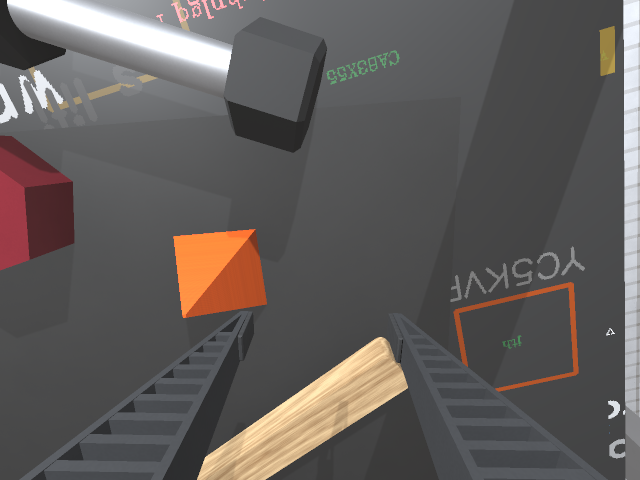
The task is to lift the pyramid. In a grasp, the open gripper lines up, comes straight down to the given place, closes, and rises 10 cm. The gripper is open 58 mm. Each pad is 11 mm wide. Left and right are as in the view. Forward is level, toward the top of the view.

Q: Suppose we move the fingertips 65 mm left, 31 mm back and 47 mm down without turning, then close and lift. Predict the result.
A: The fingers miss it, and close on air.

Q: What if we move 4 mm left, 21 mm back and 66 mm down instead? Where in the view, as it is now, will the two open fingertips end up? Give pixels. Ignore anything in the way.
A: (270, 296) and (358, 297)

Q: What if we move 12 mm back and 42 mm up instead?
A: (227, 429) and (412, 432)

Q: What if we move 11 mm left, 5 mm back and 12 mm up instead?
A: (222, 349) and (366, 351)

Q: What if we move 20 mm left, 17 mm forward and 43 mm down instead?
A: (233, 252) and (337, 253)
